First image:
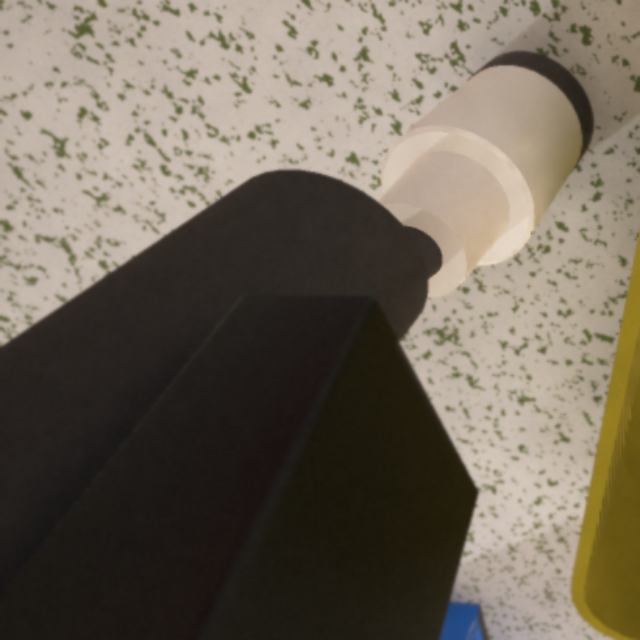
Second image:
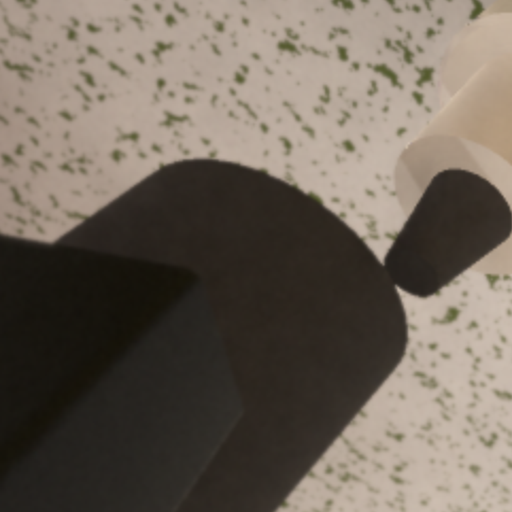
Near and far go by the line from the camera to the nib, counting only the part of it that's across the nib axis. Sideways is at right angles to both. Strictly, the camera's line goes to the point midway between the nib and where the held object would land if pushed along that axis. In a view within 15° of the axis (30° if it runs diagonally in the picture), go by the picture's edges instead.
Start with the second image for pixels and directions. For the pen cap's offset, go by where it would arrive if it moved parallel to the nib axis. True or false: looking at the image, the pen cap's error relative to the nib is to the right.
False
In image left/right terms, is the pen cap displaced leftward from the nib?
Yes
